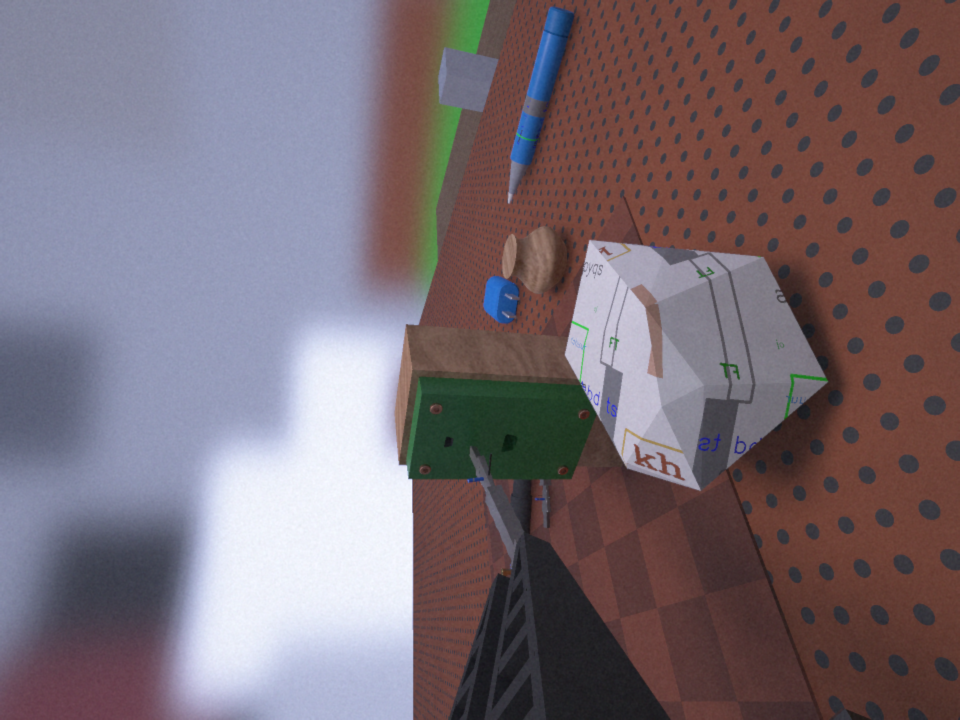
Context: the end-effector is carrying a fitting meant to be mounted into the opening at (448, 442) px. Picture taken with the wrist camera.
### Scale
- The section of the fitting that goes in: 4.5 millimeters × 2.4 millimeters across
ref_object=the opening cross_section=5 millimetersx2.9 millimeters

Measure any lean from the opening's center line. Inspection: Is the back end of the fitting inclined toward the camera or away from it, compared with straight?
The back end is inclined 4° toward the camera.
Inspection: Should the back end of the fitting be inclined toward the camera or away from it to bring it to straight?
The back end should be inclined 4° away from the camera.
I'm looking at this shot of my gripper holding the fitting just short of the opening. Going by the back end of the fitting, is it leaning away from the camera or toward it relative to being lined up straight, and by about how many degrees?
Toward the camera, 4°
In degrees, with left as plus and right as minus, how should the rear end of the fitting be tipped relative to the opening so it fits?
+7°
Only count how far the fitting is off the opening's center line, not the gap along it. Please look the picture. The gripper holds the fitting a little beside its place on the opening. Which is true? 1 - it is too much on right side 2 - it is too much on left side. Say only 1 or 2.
1
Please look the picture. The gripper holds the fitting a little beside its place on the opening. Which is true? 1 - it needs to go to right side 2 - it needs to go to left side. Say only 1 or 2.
2
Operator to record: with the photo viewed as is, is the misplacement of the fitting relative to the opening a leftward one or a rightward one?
Rightward
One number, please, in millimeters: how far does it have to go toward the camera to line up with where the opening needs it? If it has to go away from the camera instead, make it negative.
+5.0 mm
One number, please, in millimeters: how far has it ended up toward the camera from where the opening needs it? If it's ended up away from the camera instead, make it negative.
-5.0 mm
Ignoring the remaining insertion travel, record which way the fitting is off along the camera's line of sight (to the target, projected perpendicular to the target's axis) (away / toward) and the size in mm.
Away, 5.0 mm
